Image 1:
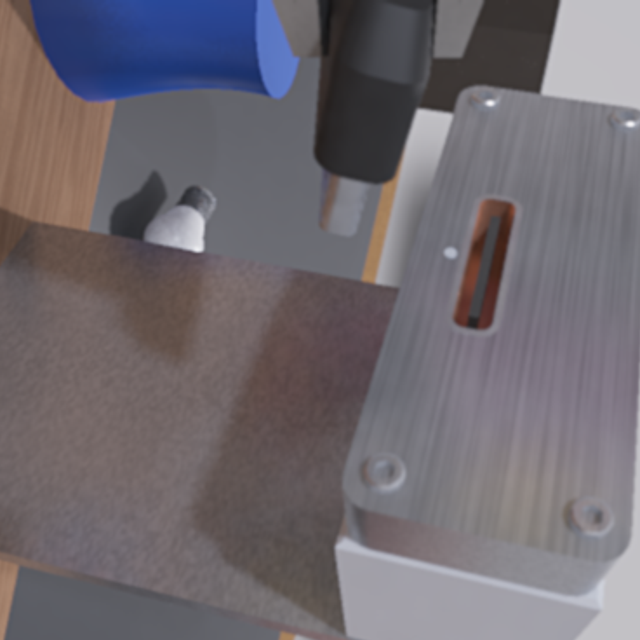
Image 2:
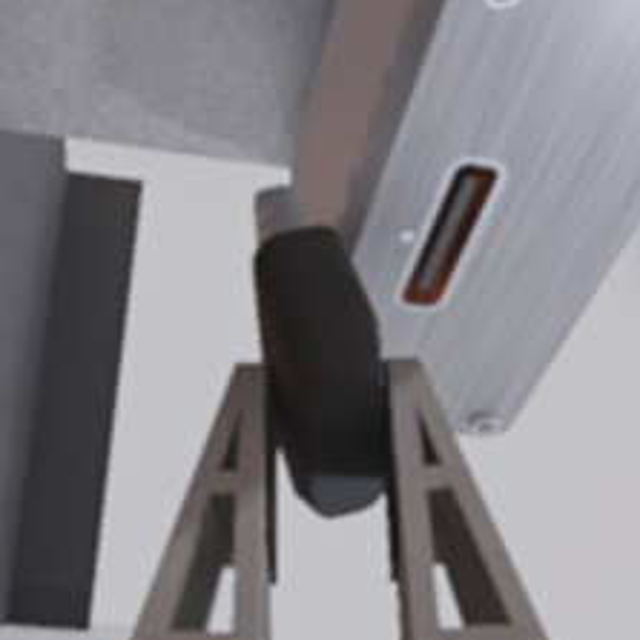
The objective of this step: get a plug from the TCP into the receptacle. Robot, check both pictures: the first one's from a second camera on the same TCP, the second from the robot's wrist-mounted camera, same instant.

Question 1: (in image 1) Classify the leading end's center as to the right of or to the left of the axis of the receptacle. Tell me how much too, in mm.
Left, 24.4 mm
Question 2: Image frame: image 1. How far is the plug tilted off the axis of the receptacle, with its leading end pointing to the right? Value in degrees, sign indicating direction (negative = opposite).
-14
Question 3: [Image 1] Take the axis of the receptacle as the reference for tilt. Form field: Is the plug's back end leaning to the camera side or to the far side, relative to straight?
The back end leans 4° to the far side.
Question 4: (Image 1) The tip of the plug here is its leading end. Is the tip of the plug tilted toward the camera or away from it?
toward
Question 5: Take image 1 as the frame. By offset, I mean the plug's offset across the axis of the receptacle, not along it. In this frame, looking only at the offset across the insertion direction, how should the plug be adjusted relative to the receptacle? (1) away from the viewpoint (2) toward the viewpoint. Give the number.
2
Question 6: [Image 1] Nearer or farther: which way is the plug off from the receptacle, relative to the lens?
Farther
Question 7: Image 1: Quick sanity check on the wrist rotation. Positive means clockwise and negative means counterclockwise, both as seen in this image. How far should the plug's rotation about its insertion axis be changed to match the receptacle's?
14°
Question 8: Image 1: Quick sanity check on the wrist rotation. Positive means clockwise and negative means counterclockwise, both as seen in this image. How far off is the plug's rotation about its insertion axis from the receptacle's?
-14°
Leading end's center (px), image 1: (339, 173)
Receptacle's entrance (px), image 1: (486, 260)
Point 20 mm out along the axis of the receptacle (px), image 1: (504, 156)
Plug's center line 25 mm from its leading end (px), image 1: (380, 10)
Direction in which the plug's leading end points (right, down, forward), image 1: [-0.25, 0.56, 0.79]
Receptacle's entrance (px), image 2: (447, 239)
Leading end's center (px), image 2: (278, 267)
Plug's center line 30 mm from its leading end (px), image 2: (343, 441)
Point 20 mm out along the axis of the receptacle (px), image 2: (460, 348)
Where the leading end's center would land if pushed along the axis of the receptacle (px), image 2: (278, 208)
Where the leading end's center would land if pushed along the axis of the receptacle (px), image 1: (342, 228)
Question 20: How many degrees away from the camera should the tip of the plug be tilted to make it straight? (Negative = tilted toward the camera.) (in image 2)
-2°
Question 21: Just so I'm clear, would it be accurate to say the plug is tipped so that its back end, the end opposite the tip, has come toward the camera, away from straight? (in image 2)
Yes
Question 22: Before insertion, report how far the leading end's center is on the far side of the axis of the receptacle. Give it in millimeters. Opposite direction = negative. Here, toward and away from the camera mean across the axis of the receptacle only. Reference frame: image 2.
-8.9
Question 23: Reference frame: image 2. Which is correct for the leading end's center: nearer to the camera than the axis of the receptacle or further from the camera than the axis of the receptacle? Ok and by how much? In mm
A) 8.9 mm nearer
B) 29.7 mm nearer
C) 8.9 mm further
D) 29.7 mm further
A
